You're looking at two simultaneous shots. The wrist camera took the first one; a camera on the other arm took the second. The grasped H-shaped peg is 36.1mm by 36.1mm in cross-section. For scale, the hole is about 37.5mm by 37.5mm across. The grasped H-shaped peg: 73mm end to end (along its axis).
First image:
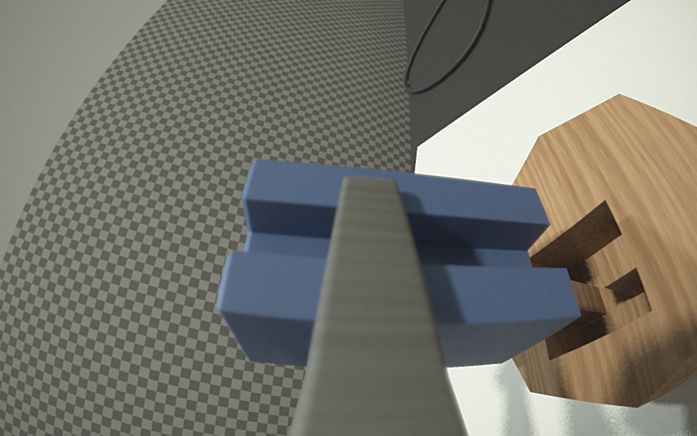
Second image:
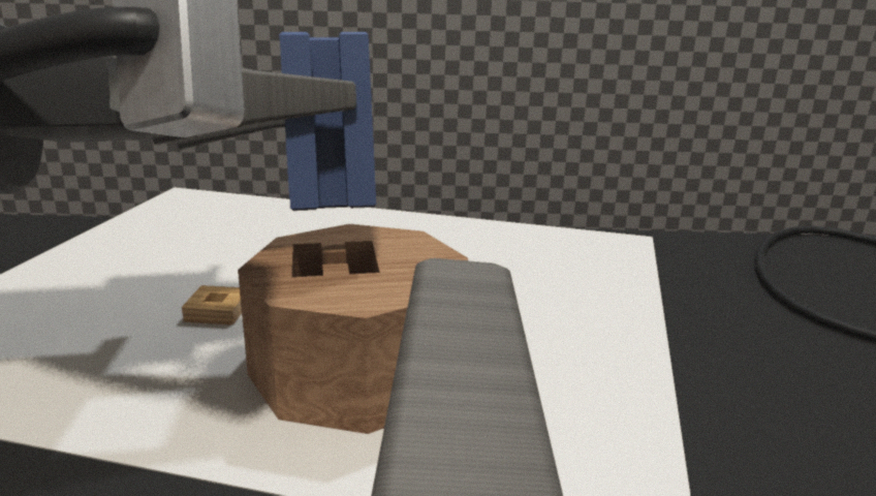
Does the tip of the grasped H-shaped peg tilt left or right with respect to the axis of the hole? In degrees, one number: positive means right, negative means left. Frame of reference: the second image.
1.0

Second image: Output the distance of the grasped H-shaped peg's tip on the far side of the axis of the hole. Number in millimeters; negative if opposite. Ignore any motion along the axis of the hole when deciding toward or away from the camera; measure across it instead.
6

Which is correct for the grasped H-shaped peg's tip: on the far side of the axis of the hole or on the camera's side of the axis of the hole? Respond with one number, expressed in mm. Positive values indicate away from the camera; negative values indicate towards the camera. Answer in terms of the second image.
6

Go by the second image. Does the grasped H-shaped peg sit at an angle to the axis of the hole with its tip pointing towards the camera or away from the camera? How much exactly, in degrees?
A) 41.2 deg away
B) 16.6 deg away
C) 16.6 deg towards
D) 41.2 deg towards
C

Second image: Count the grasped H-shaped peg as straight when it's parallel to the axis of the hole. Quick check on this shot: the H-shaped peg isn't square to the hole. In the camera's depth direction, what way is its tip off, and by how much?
Toward the camera, 16.6°
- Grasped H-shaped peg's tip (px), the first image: [525, 282]
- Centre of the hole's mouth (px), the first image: [581, 282]
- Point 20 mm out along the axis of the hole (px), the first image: [545, 272]
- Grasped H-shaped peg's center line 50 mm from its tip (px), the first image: [343, 276]
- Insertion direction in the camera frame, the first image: [0.92, 0.26, 0.30]
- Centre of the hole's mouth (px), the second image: [334, 257]
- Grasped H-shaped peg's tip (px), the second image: [332, 207]
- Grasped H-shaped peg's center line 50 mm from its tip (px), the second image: [326, 94]
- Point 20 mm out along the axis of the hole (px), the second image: [333, 216]
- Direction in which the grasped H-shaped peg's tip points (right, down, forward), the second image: [0.04, 0.99, 0.11]
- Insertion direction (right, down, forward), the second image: [-0.02, 0.92, 0.38]
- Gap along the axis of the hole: 22 mm
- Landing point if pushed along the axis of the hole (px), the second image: [334, 252]
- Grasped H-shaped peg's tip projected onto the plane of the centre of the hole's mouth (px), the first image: [566, 291]
